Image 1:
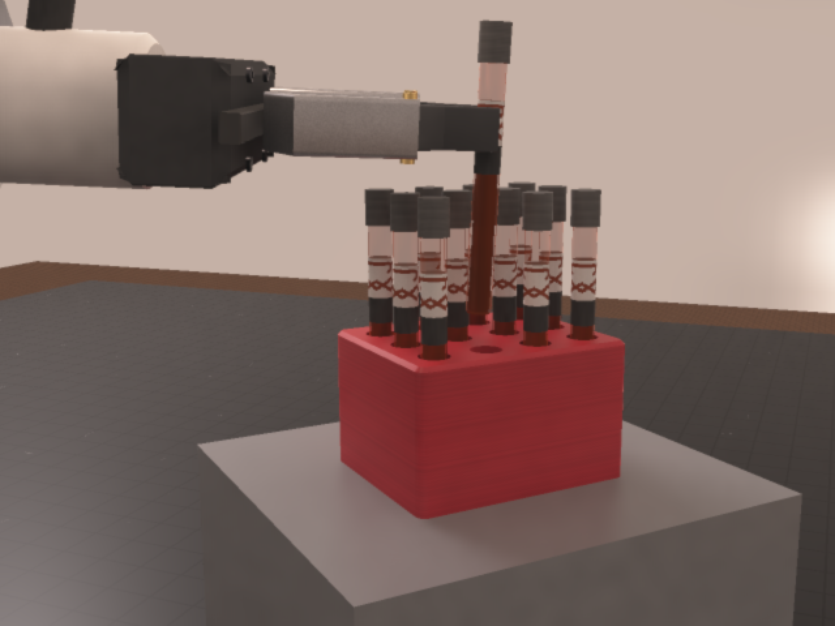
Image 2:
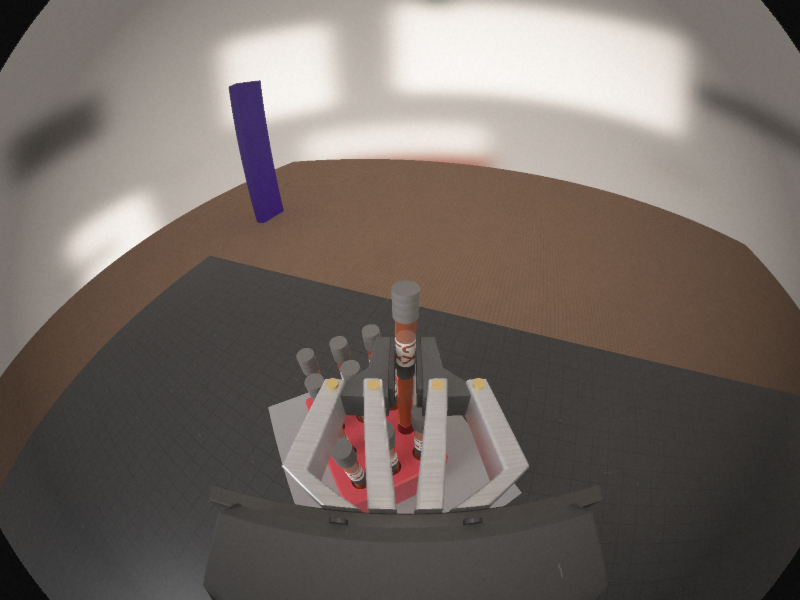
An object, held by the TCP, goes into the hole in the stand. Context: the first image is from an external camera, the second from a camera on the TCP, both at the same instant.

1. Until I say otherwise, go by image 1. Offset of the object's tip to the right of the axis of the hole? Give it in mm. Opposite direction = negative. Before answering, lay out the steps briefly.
Tip at (478, 312), hole at (486, 349)
Gap along the axis ≈ 13.0 mm
Pushed straight in, it lands at (478, 349)
Its miss has a component of 8.1 px left
Scale that way ≈ 2.92 px/mm
Offset = 8.1 / 2.92 = 2.8 mm
Answer: -2.8
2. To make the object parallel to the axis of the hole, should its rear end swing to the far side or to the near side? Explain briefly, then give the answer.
If it were straight, the object would be seen about 79° from end-on
It's seen about 77° from end-on
Its rear end leans 79 - 77 = 2° to the near side, so its tip points to the far side
Answer: far side
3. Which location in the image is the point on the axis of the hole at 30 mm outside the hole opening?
(486, 262)
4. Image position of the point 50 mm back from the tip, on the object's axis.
(487, 164)
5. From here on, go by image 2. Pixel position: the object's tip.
(405, 421)
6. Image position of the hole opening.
(406, 426)
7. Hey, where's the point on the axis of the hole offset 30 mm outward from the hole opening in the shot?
(404, 403)
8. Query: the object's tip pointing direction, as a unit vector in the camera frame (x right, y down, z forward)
[0.00, 0.81, 0.59]
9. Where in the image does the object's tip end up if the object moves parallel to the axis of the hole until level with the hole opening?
(406, 430)
